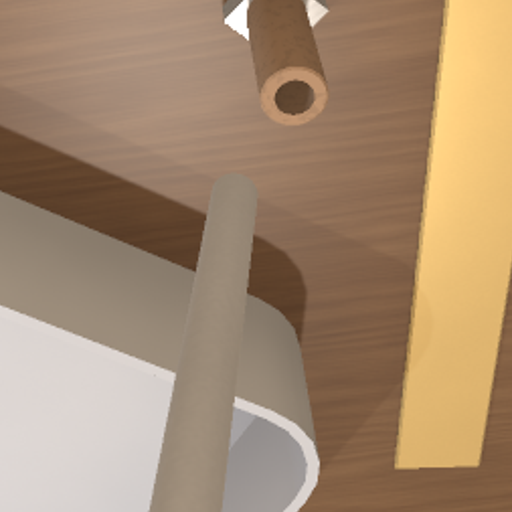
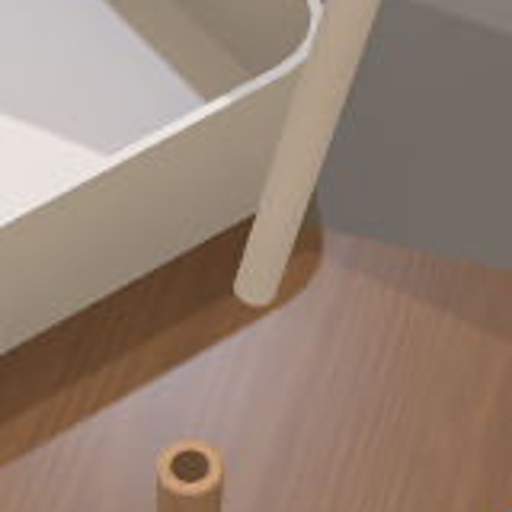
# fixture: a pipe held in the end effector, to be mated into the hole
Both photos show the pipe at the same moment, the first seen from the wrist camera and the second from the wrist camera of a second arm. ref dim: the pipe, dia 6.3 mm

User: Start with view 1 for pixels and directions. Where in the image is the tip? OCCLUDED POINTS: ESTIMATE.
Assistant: (234, 194)

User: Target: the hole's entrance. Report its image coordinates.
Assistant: (294, 97)

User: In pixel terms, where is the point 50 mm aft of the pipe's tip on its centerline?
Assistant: (197, 432)

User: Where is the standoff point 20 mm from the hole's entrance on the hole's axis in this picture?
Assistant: (310, 167)

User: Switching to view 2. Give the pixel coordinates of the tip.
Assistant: (254, 289)

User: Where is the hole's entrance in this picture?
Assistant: (190, 466)

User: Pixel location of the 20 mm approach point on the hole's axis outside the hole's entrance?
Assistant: (192, 391)

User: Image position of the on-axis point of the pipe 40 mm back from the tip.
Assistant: (333, 58)

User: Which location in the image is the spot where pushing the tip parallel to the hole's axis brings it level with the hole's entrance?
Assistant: (243, 421)

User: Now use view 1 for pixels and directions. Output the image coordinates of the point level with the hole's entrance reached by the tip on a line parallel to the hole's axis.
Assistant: (220, 76)

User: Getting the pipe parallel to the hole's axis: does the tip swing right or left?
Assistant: Left

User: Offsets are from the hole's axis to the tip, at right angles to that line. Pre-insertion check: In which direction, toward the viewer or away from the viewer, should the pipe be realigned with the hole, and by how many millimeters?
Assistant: Away from the viewer, 6.3 mm

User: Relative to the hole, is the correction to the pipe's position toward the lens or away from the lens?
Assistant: Away from the lens

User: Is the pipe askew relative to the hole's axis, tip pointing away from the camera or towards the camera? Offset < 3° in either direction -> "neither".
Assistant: Away

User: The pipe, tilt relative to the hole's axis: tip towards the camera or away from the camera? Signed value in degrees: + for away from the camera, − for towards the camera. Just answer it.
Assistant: +9.6

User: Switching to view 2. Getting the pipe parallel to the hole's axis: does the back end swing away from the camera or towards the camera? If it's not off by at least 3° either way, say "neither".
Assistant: Towards

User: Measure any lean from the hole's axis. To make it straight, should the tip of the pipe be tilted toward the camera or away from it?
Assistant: The tip should be tilted 4.6° away from the camera.

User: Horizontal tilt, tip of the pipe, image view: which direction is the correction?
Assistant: Right
